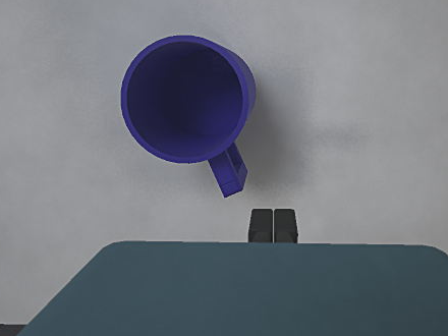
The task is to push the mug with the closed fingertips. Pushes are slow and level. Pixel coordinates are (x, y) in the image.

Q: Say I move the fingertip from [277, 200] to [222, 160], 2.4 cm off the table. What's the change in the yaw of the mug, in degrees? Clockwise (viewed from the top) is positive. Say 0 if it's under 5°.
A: 15

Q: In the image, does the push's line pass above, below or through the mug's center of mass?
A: Below it

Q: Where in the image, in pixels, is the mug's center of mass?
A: [204, 103]

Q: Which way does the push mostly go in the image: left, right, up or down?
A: left
